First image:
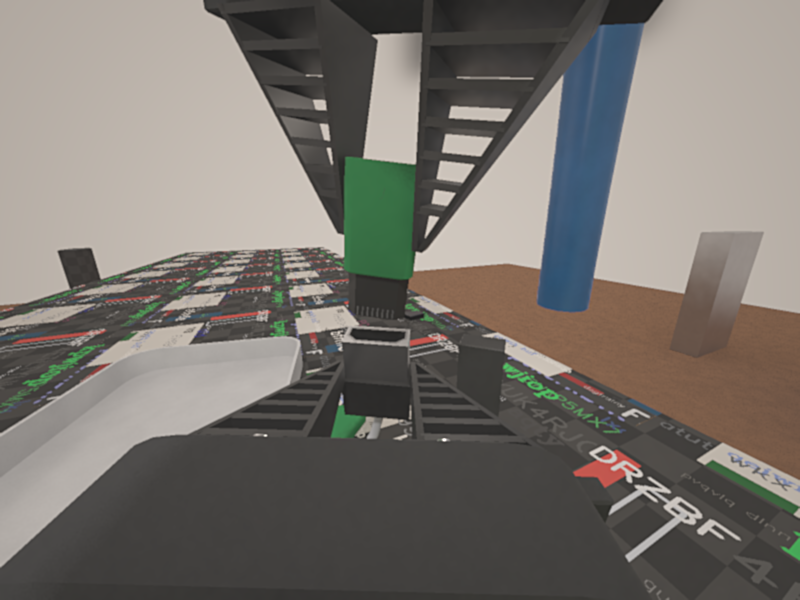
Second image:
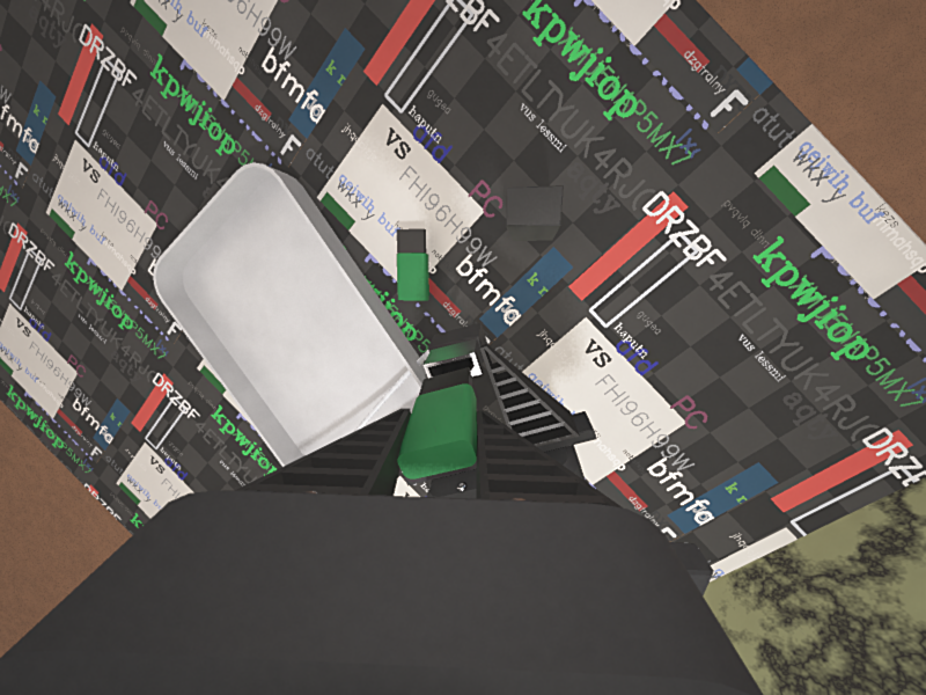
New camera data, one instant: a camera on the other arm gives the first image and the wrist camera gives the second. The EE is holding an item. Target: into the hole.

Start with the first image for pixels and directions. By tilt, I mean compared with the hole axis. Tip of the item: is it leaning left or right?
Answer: Left.
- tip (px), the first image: x=376, y=313
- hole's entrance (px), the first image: x=377, y=335
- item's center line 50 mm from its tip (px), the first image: x=386, y=163
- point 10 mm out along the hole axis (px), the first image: x=376, y=312
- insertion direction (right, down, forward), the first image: [-0.01, 0.89, 0.45]
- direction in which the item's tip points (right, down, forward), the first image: [-0.10, 0.88, 0.46]
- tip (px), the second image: x=448, y=379
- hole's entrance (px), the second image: x=451, y=369
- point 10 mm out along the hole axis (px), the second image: x=448, y=379
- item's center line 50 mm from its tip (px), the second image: x=436, y=459
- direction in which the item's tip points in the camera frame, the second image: [0.03, -0.36, 0.93]
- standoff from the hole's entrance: 10 mm
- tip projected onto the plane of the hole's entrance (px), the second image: x=451, y=369
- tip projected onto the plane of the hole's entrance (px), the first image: x=377, y=335
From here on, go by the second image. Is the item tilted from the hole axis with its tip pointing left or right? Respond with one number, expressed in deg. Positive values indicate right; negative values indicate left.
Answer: -4
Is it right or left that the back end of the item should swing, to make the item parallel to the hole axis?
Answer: left
